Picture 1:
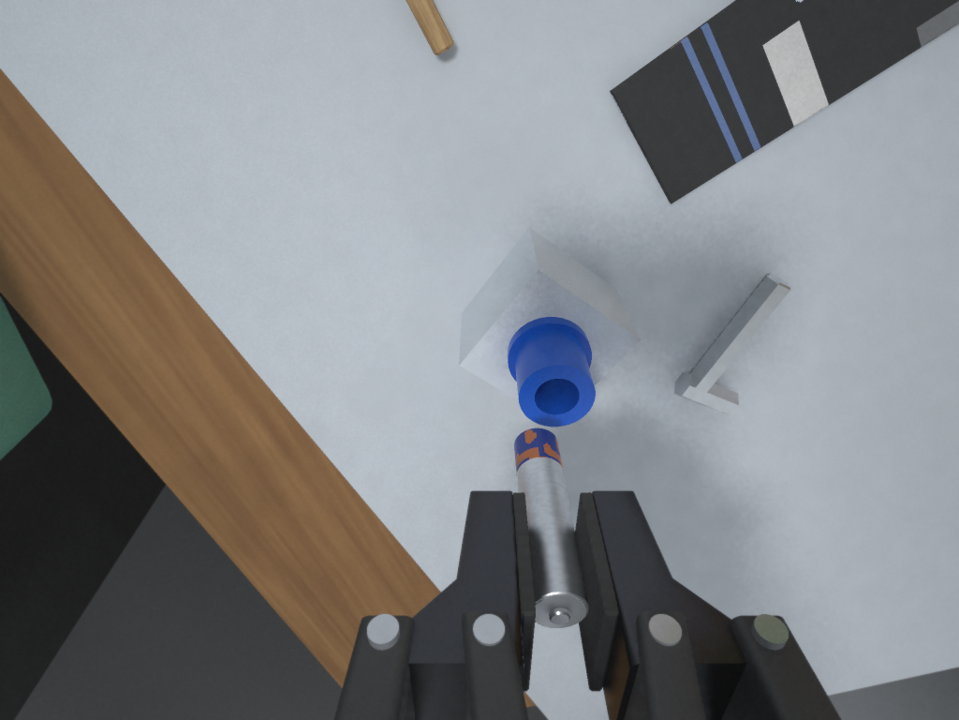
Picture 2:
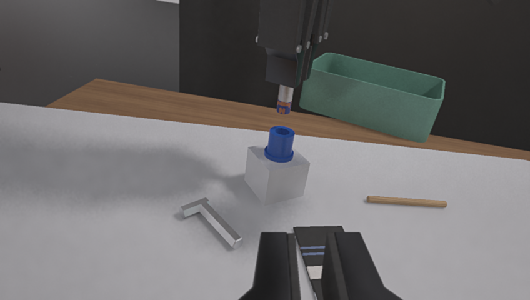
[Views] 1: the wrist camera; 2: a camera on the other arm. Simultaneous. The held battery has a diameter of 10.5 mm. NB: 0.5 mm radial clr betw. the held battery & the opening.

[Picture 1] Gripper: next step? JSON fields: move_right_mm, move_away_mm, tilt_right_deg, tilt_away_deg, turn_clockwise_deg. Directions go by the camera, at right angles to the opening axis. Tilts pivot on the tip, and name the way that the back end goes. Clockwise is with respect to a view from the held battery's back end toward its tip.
{"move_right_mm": 7.0, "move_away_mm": -3.0, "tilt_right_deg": 0, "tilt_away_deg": 0, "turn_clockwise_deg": 0}
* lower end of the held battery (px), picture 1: [535, 443]
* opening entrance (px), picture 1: [556, 397]
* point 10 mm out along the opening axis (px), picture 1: [561, 421]
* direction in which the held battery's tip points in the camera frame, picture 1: [-0.01, -0.54, 0.84]
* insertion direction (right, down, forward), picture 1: [0.00, -0.54, 0.84]
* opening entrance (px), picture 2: [282, 131]
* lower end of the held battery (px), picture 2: [283, 111]
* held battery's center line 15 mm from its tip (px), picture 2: [285, 93]
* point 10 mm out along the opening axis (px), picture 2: [284, 119]
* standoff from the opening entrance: 13.1 mm
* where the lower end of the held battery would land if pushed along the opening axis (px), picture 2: [280, 127]
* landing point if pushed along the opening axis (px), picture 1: [531, 410]
